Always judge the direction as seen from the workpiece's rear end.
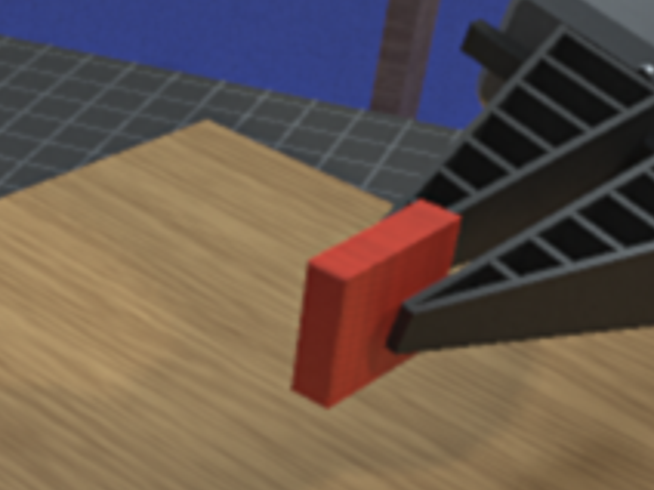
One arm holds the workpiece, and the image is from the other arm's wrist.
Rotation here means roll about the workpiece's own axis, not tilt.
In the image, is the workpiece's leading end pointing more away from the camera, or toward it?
toward
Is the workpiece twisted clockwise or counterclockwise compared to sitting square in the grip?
clockwise
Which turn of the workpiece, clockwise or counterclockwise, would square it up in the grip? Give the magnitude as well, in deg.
counterclockwise, 13°
